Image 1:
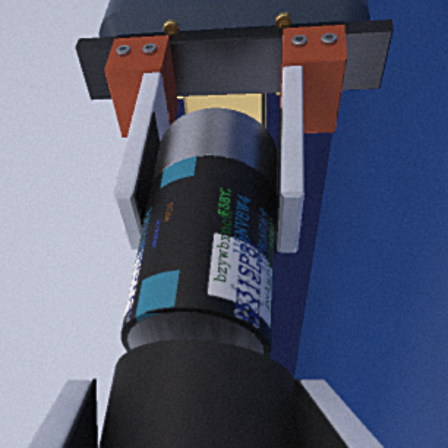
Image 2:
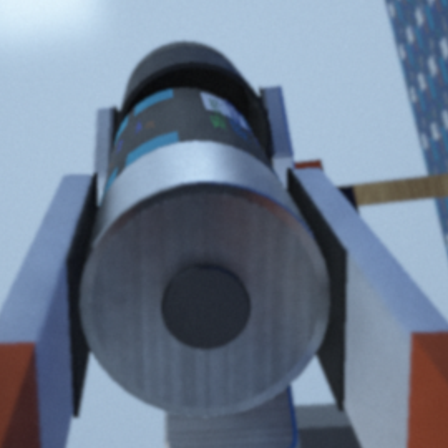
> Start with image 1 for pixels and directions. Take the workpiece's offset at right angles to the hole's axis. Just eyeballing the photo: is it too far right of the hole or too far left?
It's too far left.
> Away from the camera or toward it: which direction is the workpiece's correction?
Away from the camera.
